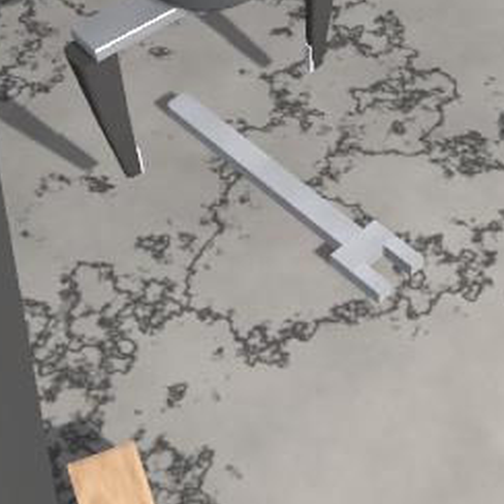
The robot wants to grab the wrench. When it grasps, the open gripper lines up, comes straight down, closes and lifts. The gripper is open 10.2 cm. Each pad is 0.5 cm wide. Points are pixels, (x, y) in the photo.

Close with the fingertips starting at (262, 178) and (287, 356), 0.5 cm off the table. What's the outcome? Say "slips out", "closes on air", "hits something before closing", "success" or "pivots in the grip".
hits something before closing
